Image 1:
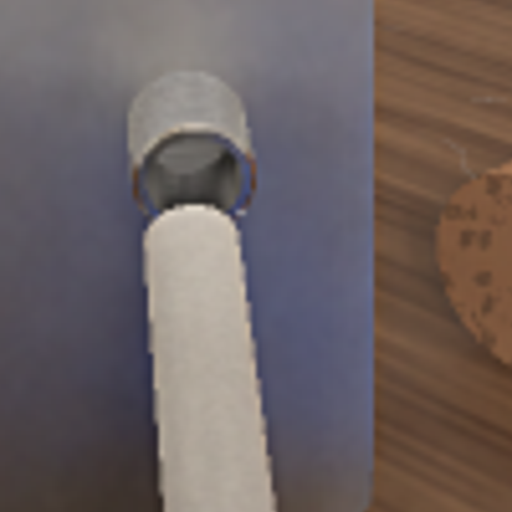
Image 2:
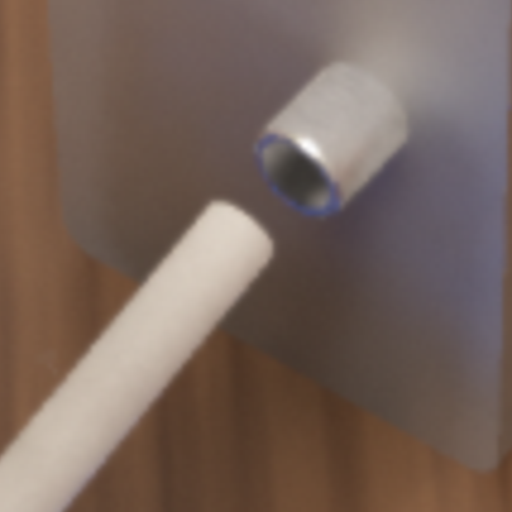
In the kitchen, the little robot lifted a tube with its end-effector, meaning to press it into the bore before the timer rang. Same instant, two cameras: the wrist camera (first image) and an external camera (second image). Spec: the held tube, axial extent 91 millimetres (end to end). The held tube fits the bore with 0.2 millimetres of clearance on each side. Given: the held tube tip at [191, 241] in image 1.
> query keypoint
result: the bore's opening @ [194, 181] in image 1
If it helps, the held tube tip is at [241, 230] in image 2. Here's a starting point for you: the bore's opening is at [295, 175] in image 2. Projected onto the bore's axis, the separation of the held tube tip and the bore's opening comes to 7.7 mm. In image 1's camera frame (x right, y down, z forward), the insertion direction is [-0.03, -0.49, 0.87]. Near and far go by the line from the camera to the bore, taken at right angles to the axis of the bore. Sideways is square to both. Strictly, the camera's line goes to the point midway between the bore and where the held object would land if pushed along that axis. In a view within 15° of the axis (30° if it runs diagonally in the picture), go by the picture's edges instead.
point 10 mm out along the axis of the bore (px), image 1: [202, 237]
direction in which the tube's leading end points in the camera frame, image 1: [-0.04, -0.65, 0.76]
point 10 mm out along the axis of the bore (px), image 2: [234, 236]
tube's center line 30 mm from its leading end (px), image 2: [55, 455]
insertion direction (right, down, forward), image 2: [0.61, -0.59, 0.52]
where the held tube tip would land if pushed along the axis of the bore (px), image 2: [288, 182]
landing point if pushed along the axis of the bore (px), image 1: [185, 199]
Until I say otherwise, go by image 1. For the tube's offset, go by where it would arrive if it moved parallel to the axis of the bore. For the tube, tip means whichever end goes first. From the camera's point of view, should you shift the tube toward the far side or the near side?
The near side
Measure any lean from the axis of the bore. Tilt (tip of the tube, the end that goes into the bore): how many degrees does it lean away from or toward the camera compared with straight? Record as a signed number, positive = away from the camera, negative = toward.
-11°
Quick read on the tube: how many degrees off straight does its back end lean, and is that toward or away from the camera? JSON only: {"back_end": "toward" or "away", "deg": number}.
{"back_end": "away", "deg": 11}
